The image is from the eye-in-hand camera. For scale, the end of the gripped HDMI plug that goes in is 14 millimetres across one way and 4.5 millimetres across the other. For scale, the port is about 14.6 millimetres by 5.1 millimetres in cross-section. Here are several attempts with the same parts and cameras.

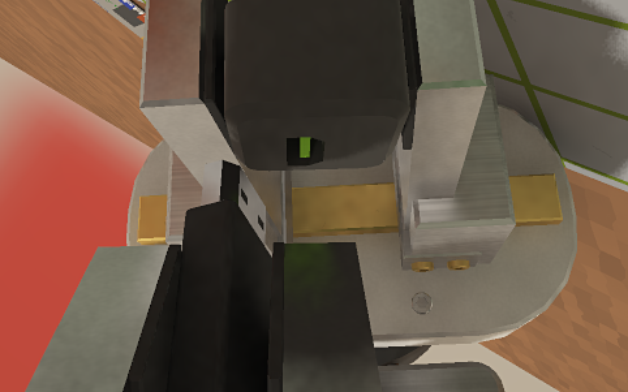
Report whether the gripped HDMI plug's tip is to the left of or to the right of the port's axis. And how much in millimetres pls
left, 9.4 mm
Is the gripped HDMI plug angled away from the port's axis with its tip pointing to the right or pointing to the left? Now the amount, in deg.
right, 1°
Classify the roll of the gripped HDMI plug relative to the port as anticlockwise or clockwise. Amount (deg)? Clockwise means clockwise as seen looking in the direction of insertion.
anticlockwise, 19°
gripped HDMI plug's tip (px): (238, 189)

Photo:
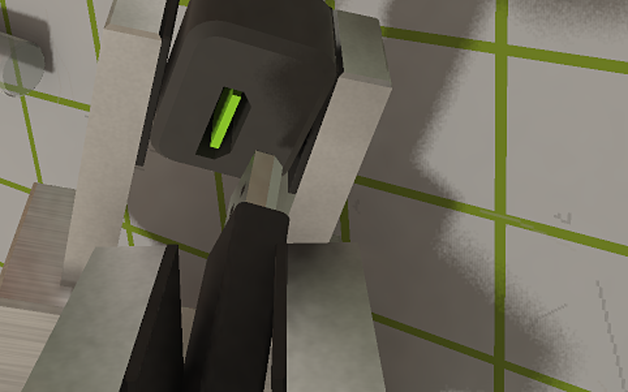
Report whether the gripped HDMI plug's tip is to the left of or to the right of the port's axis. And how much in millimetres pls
right, 5.4 mm
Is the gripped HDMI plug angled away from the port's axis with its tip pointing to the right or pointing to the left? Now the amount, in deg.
right, 7°
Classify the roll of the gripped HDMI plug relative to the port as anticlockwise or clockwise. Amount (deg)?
anticlockwise, 2°
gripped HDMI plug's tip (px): (258, 177)

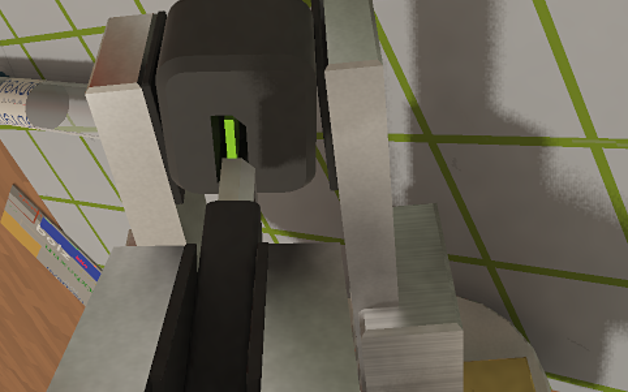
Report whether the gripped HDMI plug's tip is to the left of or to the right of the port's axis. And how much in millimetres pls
right, 1.9 mm
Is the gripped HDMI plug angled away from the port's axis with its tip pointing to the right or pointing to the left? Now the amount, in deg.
right, 1°
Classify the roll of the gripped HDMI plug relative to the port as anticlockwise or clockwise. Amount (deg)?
0°
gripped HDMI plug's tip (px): (241, 189)

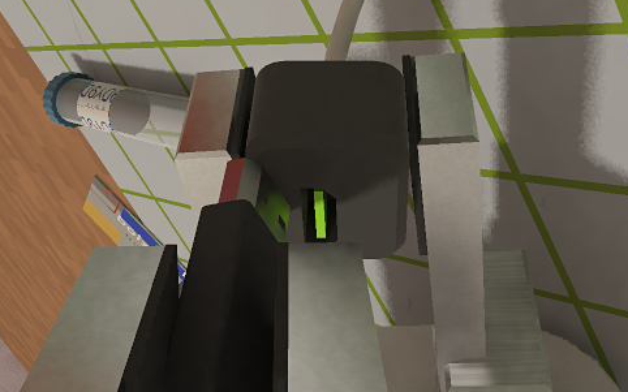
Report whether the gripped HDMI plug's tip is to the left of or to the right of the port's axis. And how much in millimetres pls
left, 8.7 mm
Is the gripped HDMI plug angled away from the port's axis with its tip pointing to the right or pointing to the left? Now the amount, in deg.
right, 3°
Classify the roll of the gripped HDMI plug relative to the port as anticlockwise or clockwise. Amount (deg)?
anticlockwise, 20°
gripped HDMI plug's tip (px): (262, 187)

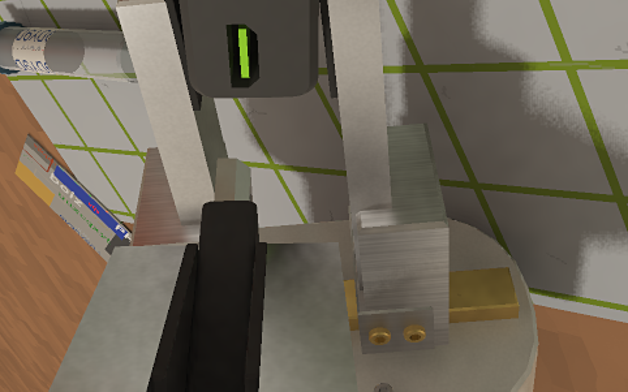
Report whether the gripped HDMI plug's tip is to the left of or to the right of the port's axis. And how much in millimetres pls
0.0 mm
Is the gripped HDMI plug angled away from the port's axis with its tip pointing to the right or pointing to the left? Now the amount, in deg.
0°
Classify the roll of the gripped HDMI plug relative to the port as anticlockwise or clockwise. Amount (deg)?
0°
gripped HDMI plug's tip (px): (236, 189)

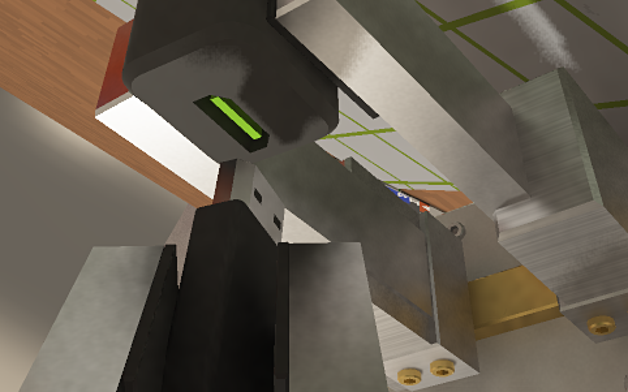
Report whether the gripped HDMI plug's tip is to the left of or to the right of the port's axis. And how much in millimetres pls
right, 3.6 mm
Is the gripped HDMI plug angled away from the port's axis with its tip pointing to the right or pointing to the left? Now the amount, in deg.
right, 4°
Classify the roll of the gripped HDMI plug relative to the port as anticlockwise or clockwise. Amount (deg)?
clockwise, 7°
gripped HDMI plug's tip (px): (256, 187)

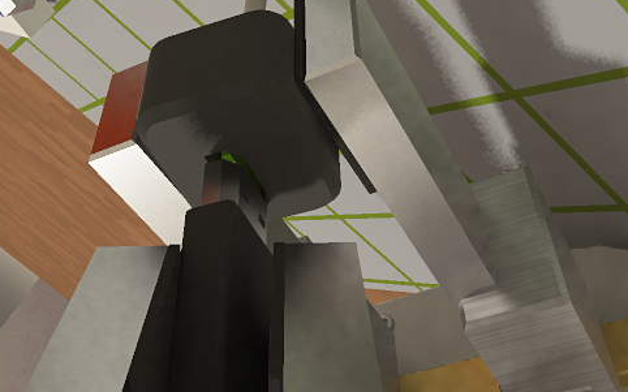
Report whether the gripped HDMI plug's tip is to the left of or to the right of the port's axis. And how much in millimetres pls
left, 0.1 mm
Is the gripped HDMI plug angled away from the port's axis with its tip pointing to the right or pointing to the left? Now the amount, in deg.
0°
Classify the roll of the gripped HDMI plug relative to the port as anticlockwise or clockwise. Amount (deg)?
0°
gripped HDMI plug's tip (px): (240, 188)

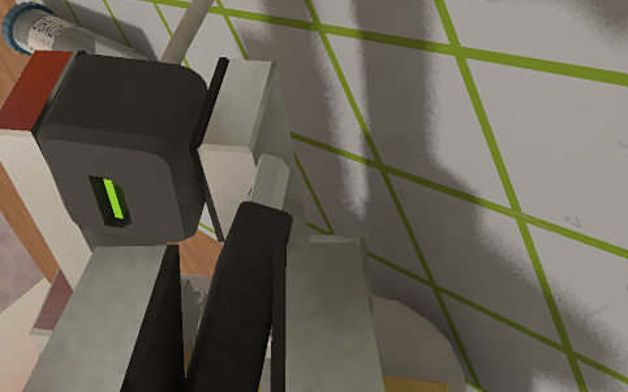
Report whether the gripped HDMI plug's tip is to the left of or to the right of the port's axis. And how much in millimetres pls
right, 21.3 mm
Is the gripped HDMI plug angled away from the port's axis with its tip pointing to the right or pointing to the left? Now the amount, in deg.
0°
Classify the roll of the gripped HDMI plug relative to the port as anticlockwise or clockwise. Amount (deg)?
clockwise, 16°
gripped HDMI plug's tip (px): (267, 182)
